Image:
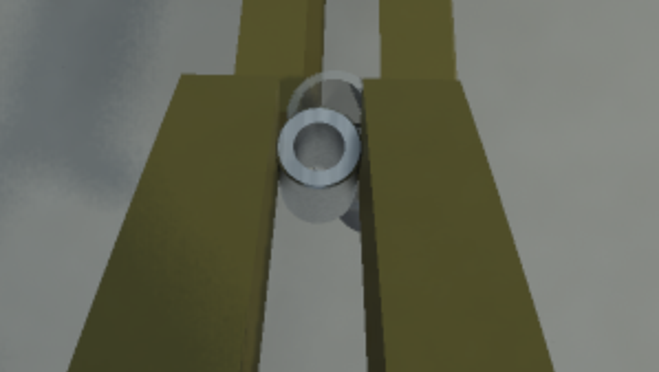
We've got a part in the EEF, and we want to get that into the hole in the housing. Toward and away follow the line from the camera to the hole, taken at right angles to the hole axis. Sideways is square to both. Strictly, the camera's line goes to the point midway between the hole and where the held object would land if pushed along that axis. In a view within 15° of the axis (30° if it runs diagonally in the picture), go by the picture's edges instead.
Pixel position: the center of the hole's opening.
(330, 111)
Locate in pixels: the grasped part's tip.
(318, 187)
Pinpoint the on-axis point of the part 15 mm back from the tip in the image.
(319, 152)
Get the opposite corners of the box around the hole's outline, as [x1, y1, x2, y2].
[296, 78, 365, 144]
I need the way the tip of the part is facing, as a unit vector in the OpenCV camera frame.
[0.02, 0.42, 0.91]
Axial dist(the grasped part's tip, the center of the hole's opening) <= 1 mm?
No
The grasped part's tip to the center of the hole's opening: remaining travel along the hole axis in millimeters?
6 mm
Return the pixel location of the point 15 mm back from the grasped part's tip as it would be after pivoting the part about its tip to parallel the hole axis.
(292, 150)
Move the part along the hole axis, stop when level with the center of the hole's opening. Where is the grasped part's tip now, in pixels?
(327, 199)
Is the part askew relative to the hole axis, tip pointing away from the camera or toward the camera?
Away
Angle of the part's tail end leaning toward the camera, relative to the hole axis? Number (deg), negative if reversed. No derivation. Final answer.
+7
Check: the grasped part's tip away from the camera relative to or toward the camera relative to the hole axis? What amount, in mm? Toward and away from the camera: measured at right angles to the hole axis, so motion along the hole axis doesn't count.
Toward, 12 mm
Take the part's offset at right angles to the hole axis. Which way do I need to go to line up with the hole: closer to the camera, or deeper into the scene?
Deeper into the scene.
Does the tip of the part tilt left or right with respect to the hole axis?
Left
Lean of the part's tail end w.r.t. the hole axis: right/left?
Right
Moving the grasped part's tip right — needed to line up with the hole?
Yes
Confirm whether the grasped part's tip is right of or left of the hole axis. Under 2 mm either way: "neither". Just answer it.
Left
